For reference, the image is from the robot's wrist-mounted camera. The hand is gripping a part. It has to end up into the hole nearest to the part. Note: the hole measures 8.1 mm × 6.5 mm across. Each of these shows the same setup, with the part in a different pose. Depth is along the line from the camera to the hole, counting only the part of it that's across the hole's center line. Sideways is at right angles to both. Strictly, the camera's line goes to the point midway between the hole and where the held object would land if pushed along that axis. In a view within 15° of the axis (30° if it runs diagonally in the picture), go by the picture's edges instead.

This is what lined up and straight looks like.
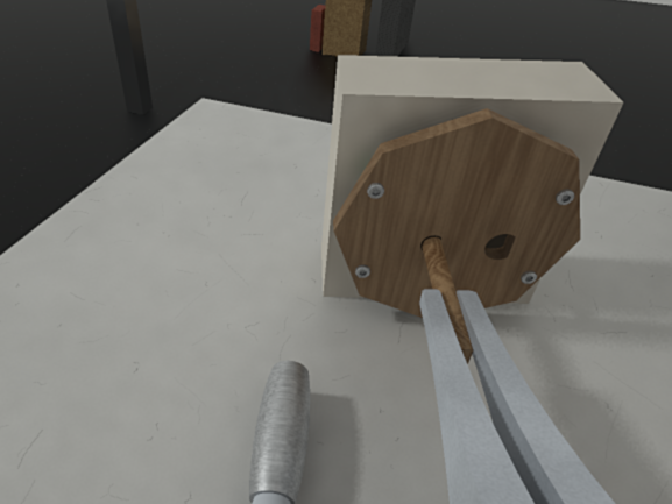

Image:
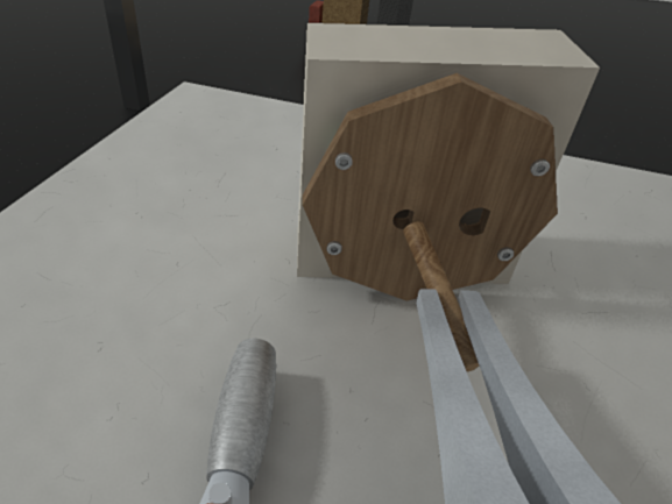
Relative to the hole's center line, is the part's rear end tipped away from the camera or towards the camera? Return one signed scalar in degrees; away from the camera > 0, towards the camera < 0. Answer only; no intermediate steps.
22
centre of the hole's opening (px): [404, 219]
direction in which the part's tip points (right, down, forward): [-0.23, -0.86, 0.47]
